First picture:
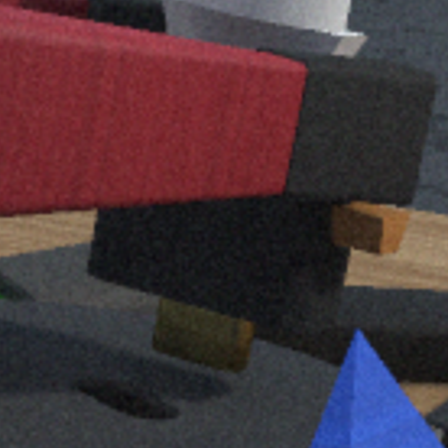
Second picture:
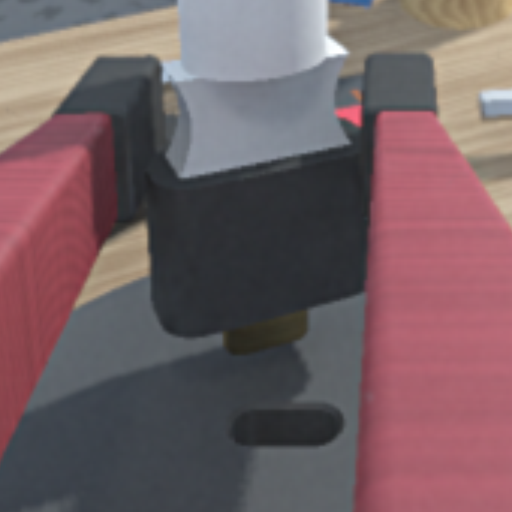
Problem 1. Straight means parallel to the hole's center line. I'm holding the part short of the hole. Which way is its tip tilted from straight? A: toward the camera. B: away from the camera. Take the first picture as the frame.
A

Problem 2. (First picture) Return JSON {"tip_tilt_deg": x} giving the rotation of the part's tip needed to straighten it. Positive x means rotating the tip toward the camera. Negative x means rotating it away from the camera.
{"tip_tilt_deg": -2}

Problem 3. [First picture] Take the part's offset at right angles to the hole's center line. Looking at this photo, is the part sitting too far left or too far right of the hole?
It's sitting too far right.

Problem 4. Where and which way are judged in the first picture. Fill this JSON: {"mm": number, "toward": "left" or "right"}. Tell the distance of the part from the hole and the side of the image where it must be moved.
{"mm": 8, "toward": "left"}

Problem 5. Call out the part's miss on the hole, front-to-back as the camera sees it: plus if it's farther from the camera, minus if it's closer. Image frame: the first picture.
+12 mm

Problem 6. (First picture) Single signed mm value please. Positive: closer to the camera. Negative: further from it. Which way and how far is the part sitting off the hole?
-12
